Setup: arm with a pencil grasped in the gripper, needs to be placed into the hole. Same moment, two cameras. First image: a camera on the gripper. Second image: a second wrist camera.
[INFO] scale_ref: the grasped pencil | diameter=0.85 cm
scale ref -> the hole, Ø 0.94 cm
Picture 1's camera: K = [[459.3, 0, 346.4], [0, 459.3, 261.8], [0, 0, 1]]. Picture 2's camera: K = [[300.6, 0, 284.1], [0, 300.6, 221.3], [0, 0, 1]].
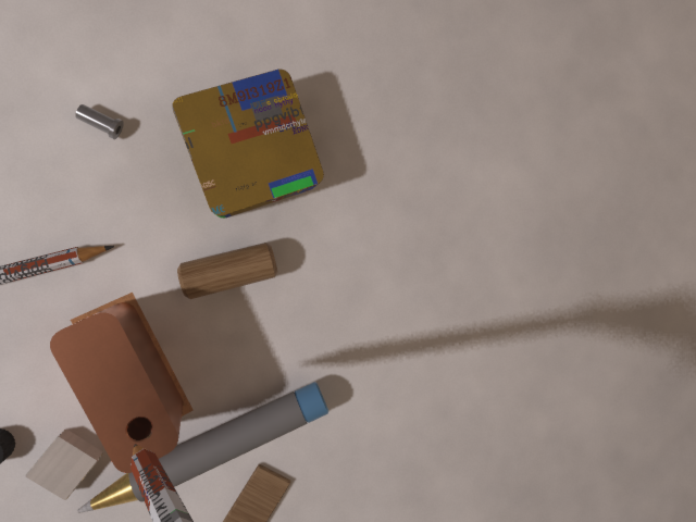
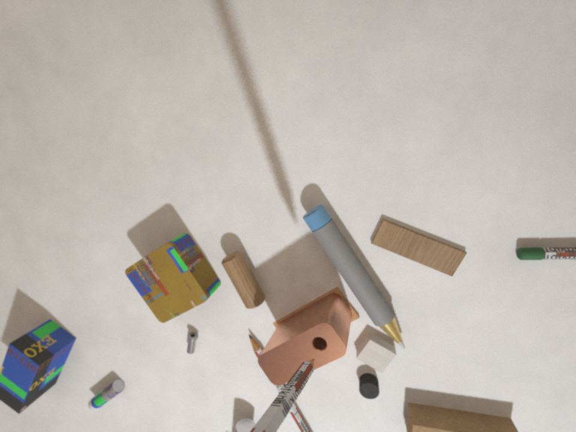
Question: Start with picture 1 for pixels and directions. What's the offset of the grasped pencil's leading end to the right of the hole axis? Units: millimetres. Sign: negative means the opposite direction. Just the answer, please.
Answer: 1
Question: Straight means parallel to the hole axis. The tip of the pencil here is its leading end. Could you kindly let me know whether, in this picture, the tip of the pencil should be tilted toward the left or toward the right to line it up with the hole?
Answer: The tip should be tilted toward the right.
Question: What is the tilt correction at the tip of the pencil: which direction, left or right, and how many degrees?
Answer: Right, 15°
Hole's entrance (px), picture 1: (139, 429)
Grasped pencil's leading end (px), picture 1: (135, 445)
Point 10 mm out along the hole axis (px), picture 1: (136, 438)
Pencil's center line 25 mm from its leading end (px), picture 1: (148, 471)
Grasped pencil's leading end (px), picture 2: (313, 359)
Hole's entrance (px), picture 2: (319, 344)
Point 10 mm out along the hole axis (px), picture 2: (316, 352)
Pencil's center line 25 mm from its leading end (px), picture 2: (303, 374)
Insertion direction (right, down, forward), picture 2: [0.29, -0.18, 0.94]
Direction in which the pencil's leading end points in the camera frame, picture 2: [0.32, 0.10, 0.94]
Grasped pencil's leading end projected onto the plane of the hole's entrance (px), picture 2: (318, 343)
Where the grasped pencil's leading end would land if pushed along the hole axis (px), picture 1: (141, 428)
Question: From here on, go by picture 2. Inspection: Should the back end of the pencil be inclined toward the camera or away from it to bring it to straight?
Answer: The back end should be inclined 15° away from the camera.
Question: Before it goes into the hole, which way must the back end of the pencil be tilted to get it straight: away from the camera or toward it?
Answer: The back end must be tilted 15° away from the camera.
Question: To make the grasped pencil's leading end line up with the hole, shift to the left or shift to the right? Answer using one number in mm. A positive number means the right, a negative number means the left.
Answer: 1
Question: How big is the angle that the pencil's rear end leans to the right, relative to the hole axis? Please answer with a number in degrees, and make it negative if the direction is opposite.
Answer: -6
